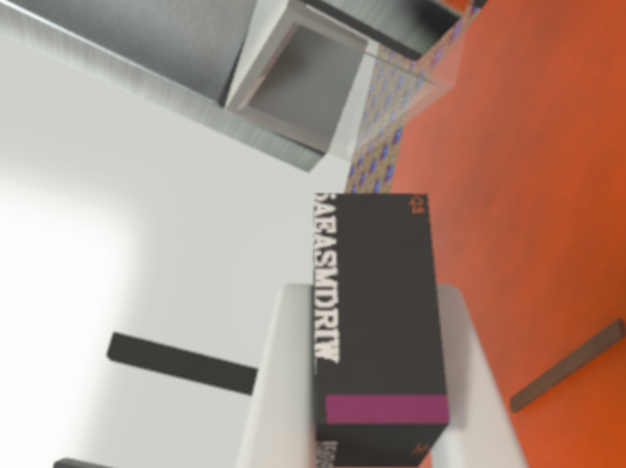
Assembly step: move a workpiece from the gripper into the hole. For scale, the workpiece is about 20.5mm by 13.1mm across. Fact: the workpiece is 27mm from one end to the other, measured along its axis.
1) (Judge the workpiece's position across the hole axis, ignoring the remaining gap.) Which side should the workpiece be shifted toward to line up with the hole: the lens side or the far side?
the lens side

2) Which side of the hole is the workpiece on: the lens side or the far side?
the far side

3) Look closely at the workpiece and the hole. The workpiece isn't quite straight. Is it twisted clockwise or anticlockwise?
anticlockwise

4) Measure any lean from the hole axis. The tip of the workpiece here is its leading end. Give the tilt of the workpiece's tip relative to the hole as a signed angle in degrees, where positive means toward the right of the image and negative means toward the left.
-13.1°

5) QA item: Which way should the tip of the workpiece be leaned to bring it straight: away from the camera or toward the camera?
The tip should be leaned 14.3° toward the camera.

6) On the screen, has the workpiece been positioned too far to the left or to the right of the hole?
It has been positioned too far to the right.
